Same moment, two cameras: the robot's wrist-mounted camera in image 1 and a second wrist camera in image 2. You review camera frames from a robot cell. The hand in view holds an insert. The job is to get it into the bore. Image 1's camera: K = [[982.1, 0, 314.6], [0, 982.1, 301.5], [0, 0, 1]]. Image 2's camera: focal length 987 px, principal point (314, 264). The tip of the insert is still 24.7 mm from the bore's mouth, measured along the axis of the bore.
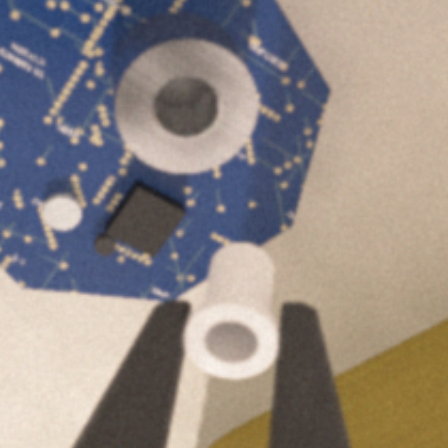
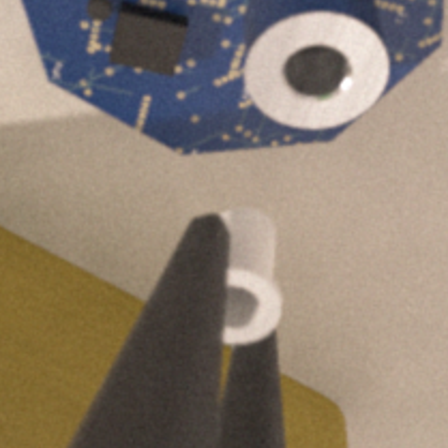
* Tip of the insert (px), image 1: (242, 269)
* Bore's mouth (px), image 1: (187, 109)
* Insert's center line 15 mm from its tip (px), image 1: (232, 335)
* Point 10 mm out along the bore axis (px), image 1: (195, 137)
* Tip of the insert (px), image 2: (244, 233)
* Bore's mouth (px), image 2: (316, 73)
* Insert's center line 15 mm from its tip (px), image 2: (234, 299)
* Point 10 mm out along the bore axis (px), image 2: (321, 117)
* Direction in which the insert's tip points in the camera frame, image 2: [0.02, -0.59, 0.81]
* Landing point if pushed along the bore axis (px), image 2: (240, 117)
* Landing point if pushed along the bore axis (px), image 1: (217, 187)
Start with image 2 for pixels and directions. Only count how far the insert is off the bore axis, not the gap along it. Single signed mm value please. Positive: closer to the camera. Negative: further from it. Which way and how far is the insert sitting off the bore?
-8
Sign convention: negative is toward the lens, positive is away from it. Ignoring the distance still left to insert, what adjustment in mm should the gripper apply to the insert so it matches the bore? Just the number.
-8
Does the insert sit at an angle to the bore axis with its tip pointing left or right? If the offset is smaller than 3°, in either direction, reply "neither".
Right
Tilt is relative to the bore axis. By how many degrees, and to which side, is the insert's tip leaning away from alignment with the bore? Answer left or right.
5 degrees, right
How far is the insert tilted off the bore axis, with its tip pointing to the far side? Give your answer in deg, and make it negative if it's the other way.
13
